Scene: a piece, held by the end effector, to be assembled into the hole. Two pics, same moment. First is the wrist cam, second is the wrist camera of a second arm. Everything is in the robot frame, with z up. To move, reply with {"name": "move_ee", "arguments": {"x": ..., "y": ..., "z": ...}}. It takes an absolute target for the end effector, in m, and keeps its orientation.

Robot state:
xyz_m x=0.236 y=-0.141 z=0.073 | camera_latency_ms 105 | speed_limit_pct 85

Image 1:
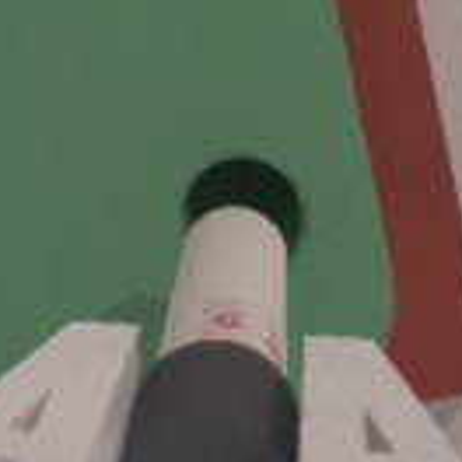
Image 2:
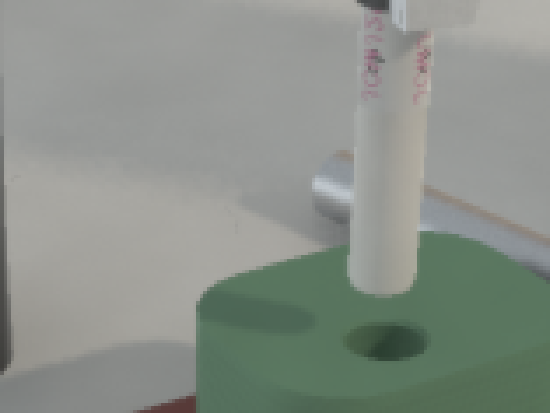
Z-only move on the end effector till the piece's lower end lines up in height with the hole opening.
{"name": "move_ee", "arguments": {"x": 0.236, "y": -0.141, "z": 0.065}}
